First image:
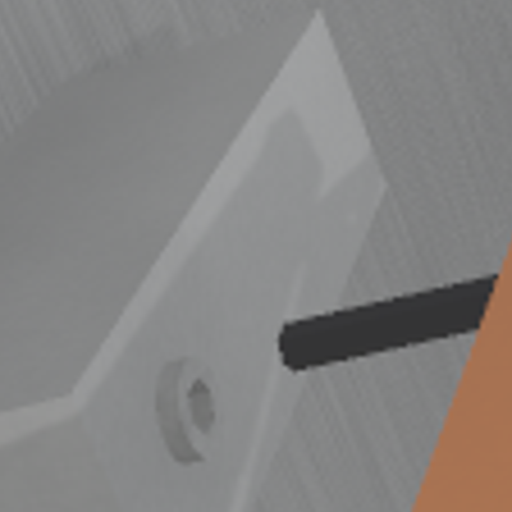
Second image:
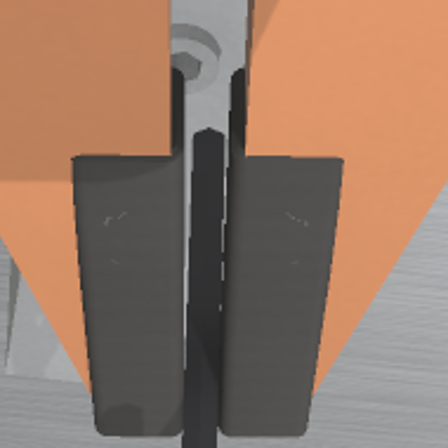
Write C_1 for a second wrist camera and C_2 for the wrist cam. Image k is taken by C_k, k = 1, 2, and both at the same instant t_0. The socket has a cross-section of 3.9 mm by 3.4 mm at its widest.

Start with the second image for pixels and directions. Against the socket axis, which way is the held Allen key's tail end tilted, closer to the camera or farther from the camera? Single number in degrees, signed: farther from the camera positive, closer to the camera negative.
-1

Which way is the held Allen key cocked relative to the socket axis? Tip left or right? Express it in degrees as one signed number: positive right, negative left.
1

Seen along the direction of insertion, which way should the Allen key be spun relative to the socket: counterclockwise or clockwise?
It should be spun clockwise.

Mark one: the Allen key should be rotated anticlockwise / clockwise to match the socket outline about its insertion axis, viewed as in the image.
clockwise
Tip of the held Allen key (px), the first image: (286, 348)
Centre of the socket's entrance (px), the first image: (201, 406)
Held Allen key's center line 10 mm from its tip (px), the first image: (431, 314)
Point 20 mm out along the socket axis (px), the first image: (489, 332)
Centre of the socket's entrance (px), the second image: (180, 67)
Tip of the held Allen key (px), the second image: (209, 138)
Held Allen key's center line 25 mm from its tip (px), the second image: (201, 397)
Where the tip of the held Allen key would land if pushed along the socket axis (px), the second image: (209, 71)
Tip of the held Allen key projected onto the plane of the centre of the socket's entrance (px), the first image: (188, 373)

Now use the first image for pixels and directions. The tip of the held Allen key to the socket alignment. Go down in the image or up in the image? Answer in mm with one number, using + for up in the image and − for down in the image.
-2.2
